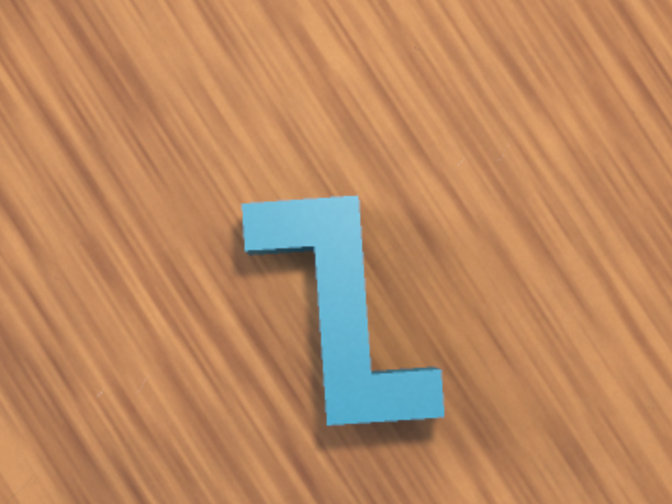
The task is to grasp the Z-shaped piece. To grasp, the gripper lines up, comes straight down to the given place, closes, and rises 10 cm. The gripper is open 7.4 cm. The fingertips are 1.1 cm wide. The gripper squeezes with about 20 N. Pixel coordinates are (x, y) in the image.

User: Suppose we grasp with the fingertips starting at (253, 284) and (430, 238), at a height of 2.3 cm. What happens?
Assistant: It's held firmly, and lifts cleanly.
